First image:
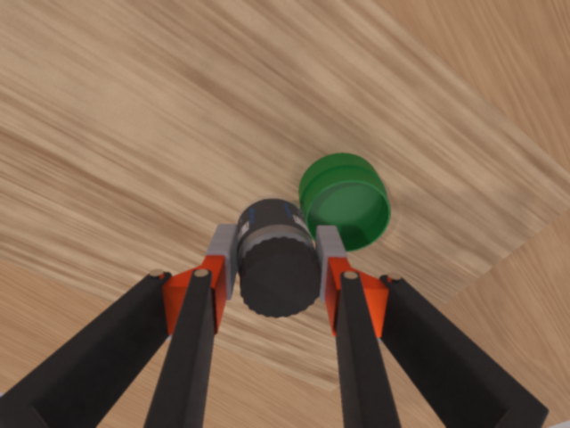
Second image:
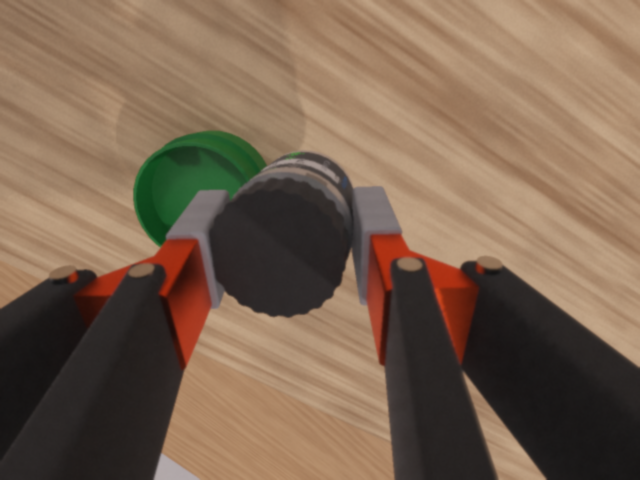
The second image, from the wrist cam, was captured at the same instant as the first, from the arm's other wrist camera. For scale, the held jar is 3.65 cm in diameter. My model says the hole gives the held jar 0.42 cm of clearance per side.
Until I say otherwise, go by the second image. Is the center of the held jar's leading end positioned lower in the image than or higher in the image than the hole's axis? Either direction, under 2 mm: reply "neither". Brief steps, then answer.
Leading end at x=306, y=198, hole at x=195, y=205
Gap along the axis ≈ 2.2 mm
Pushed straight in, it lands at x=307, y=197
Its miss has a component of 8.5 px up in the image
Scale that way ≈ 2.57 px/mm
Offset = 8.5 / 2.57 = 3.3 mm
Final answer: Higher
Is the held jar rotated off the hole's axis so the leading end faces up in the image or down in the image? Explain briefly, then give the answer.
Leading end at x=306, y=198
50 mm back along its center line: x=277, y=254
If it were straight, that would be at x=301, y=247
The difference has a component of 8.1 px down in the image
At about 3.75 px/mm, that's 8.1 / 3.75 = 2.2 mm
Its rear end leans asin(2.2 / 50) = 3° that way, so its leading end points up in the image
Final answer: Up
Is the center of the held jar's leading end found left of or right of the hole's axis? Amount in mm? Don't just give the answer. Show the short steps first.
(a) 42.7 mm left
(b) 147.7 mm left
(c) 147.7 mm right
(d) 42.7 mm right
Leading end at x=306, y=198, hole at x=195, y=205
Gap along the axis ≈ 2.2 mm
Pushed straight in, it lands at x=307, y=197
Its miss has a component of 112.3 px right
Scale that way ≈ 2.63 px/mm
Offset = 112.3 / 2.63 = 42.7 mm
Final answer: d
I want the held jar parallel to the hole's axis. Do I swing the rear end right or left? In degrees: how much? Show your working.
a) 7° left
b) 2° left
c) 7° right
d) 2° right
Leading end at x=306, y=198
50 mm back along its center line: x=277, y=254
If it were straight, that would be at x=301, y=247
The difference has a component of 24.5 px left
At about 4.04 px/mm, that's 24.5 / 4.04 = 6.1 mm
Its rear end leans asin(6.1 / 50) = 7° that way, so its leading end points right
Final answer: c
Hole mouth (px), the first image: x=347, y=218
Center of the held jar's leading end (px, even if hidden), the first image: x=270, y=223
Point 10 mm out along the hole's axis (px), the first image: x=351, y=229
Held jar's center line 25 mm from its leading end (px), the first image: x=275, y=249
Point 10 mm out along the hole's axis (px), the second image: x=186, y=213
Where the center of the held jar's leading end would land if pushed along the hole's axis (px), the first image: x=270, y=221
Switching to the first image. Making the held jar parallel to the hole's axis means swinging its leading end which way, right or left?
Right
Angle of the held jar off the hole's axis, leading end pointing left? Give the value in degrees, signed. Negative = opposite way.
7
